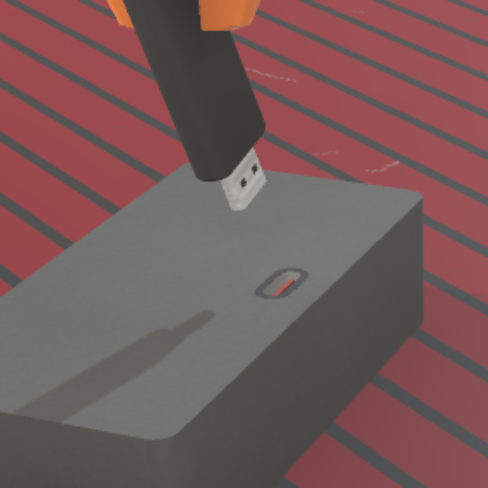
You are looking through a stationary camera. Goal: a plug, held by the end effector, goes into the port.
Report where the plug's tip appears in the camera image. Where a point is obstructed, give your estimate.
(249, 195)
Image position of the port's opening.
(282, 283)
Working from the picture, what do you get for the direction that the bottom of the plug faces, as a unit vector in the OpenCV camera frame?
[0.27, 0.75, 0.61]
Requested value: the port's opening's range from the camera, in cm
28.7 cm
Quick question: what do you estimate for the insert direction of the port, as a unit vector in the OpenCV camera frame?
[0.00, 0.86, 0.51]
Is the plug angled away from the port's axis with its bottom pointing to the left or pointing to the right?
Right
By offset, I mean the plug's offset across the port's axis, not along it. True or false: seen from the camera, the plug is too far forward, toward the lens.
False
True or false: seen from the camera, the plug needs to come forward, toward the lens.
True
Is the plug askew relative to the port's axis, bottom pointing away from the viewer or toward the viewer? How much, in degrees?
Away, 7°
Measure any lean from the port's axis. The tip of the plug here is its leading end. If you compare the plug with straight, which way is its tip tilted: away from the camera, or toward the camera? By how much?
Away from the camera, 7 degrees
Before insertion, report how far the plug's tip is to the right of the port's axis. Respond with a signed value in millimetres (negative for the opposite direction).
-4.0
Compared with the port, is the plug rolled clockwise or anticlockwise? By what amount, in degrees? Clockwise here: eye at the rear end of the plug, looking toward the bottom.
Clockwise, 3°
